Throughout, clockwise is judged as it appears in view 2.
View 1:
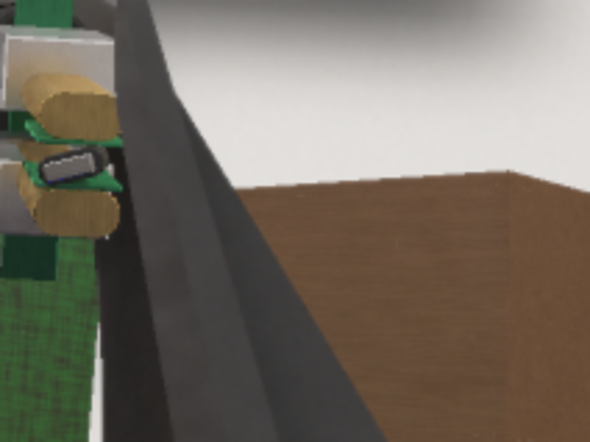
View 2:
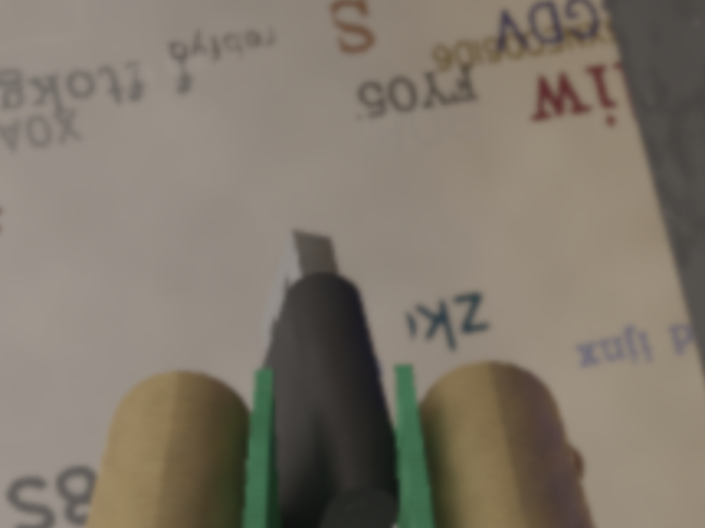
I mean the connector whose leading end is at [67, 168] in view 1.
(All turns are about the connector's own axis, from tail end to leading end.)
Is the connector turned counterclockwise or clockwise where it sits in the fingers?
Clockwise
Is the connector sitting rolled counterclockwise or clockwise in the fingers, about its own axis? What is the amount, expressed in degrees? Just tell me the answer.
Clockwise, 18°
